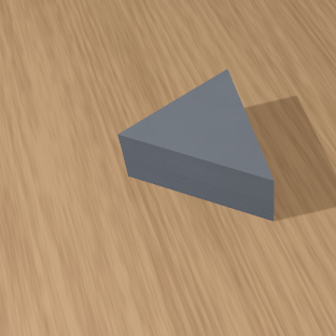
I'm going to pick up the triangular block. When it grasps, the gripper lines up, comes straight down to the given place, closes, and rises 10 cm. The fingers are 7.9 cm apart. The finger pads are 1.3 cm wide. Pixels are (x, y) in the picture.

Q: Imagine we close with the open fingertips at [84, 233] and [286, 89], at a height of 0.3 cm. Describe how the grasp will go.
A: It's held firmly, and lifts cleanly.
